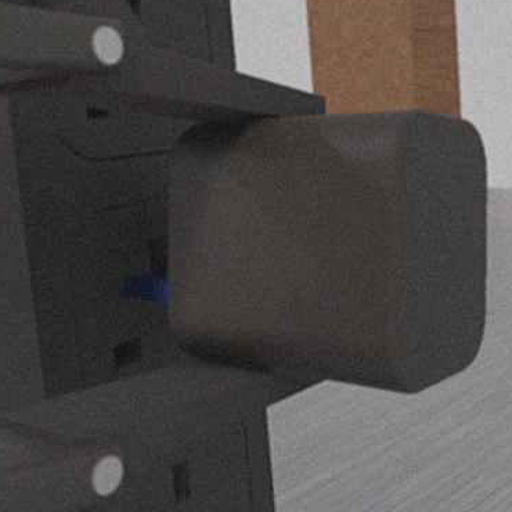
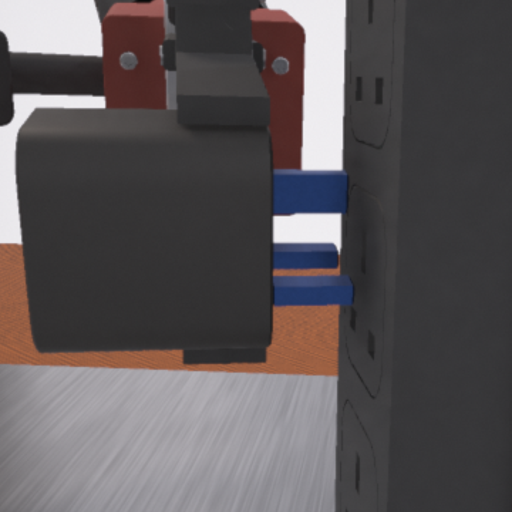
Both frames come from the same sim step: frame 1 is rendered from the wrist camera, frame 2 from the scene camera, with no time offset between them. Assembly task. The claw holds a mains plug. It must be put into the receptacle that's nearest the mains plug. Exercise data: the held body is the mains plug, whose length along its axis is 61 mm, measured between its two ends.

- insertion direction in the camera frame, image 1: [-0.83, 0.00, 0.56]
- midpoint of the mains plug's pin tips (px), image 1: x=174, y=233
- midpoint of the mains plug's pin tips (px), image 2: x=346, y=227
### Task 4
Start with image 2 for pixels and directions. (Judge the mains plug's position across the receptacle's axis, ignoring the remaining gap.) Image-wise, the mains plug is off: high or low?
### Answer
High
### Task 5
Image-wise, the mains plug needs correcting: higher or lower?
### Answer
Lower
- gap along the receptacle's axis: 4 mm
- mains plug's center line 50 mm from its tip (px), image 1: x=387, y=245
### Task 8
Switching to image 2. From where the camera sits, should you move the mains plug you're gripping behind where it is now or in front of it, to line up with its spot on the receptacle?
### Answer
Behind
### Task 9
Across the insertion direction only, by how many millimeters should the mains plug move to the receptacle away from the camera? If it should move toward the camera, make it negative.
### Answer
+3 mm
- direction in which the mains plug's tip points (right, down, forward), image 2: [0.99, -0.03, 0.17]
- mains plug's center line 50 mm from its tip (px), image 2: x=94, y=228
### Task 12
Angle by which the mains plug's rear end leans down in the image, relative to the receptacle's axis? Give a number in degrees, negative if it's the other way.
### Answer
0
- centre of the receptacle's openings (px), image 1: x=162, y=293
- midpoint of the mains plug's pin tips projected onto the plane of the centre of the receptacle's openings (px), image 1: x=160, y=233
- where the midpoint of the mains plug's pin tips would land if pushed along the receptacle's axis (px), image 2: x=365, y=227
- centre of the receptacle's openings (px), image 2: x=362, y=287
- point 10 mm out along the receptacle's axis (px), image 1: x=197, y=297
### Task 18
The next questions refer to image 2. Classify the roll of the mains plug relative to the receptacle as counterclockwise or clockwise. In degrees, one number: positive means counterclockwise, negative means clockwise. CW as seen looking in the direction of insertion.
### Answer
-8
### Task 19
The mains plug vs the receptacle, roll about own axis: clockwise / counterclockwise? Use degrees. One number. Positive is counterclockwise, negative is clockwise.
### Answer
-8
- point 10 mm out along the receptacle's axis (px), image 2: x=315, y=287
